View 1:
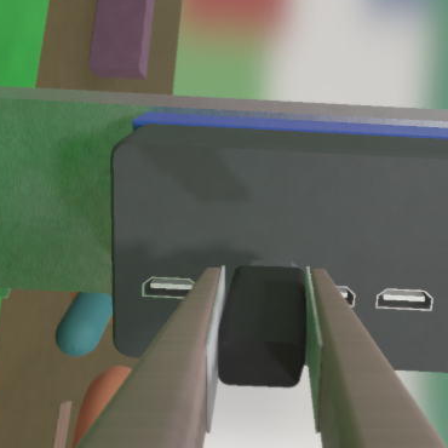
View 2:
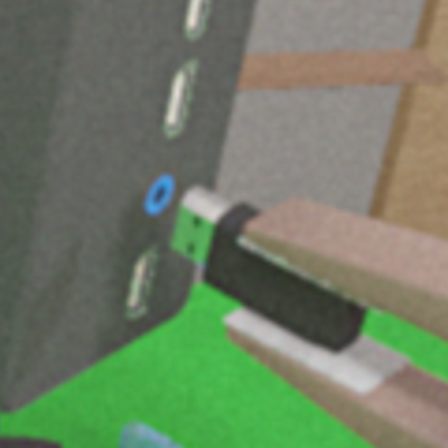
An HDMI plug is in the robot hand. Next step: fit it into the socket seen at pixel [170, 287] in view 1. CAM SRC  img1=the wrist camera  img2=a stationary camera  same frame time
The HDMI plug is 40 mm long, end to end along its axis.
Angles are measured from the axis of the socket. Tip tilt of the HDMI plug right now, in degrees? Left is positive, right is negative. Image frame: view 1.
-2°
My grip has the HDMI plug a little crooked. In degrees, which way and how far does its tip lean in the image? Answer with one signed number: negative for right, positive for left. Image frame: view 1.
-2°
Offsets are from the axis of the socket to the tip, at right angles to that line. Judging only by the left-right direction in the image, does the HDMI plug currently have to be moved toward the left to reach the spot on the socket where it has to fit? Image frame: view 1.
Yes
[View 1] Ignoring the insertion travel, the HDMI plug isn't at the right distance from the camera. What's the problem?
It's too close to the camera.
